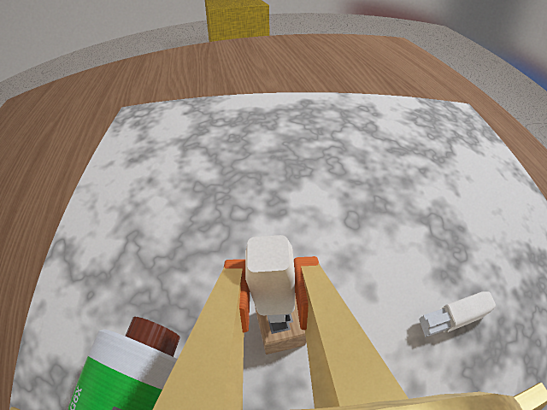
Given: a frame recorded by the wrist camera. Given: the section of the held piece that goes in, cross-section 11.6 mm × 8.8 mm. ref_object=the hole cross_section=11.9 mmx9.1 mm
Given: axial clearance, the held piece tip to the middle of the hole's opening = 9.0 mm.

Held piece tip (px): (277, 310)
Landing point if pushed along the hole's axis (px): (277, 316)
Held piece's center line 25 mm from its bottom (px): (273, 288)
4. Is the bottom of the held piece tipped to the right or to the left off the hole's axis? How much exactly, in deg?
3° right
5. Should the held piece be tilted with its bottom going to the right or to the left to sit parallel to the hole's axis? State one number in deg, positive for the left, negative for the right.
3
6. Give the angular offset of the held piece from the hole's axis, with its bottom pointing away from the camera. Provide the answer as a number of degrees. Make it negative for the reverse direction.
2
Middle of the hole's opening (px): (277, 318)
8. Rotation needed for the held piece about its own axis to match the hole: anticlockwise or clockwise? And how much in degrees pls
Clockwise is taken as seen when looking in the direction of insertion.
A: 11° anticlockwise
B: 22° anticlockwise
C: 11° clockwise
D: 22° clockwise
A
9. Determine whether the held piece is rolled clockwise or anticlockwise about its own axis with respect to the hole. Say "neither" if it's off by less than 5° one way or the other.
Clockwise
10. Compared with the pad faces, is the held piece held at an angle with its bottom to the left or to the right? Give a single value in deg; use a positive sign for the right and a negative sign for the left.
4
